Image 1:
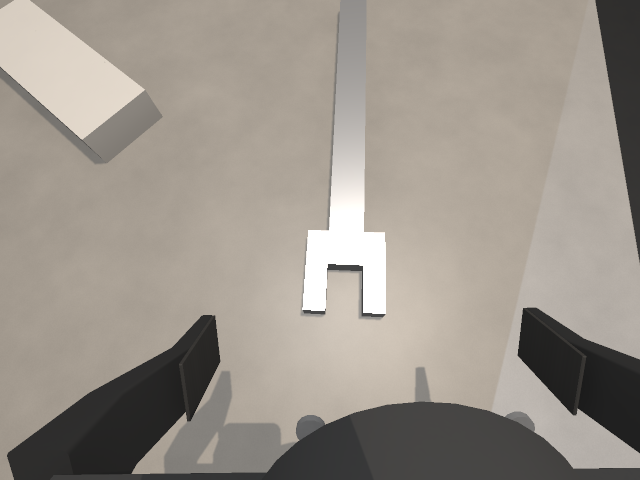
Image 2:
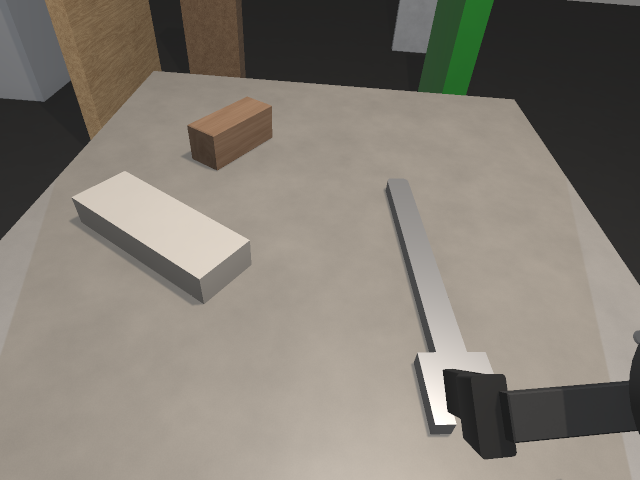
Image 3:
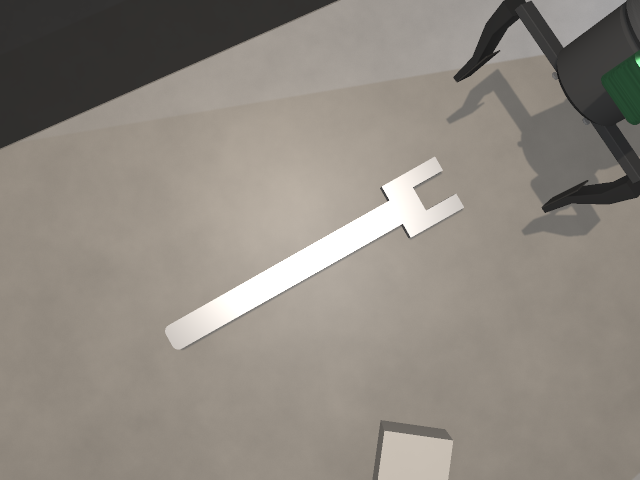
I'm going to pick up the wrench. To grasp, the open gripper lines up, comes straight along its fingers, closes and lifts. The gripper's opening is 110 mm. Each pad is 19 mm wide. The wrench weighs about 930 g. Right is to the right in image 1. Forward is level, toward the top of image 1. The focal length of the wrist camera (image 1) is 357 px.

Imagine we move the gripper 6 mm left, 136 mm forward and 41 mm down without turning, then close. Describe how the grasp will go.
The fingers miss it, and close on air.
